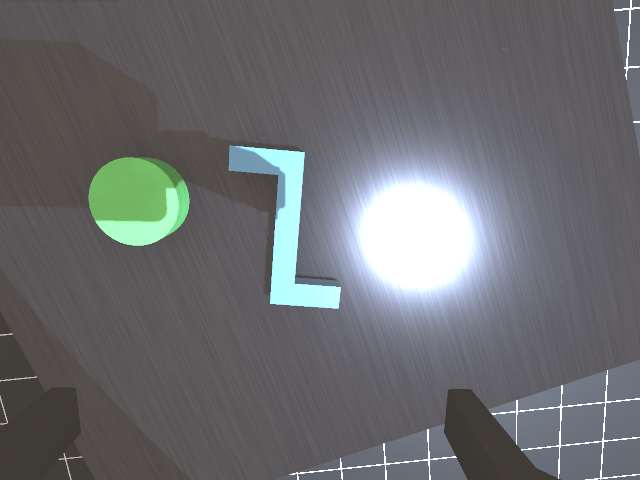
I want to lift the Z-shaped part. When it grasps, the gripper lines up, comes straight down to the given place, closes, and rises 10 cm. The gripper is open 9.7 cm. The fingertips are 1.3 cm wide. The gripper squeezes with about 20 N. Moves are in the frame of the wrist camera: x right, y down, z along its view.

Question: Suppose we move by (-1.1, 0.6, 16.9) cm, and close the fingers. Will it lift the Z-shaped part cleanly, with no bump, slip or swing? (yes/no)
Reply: no
